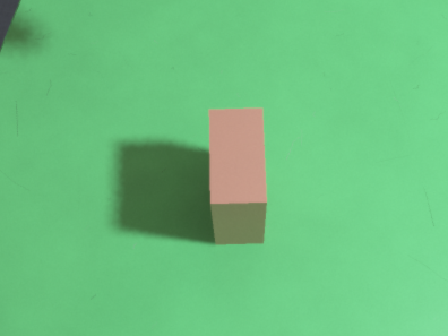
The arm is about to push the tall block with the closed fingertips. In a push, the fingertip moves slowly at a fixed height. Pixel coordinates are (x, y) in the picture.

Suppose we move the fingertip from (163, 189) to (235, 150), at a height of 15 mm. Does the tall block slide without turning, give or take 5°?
No.
